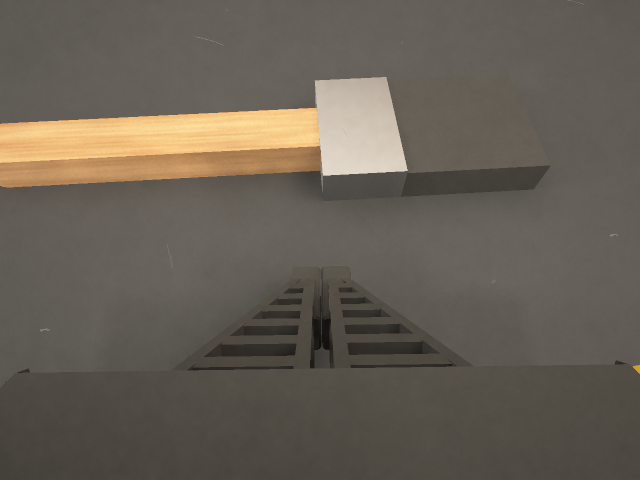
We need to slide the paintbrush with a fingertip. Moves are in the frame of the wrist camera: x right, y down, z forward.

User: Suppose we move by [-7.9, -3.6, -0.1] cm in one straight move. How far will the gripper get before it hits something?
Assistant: All the way

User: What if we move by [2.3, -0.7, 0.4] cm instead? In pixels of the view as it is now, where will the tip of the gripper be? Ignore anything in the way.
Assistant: [402, 253]

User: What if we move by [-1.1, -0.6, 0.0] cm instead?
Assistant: [280, 258]

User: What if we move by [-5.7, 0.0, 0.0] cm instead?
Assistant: [110, 280]

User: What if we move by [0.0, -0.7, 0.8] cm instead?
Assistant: [320, 252]

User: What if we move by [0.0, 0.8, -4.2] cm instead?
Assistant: [321, 351]
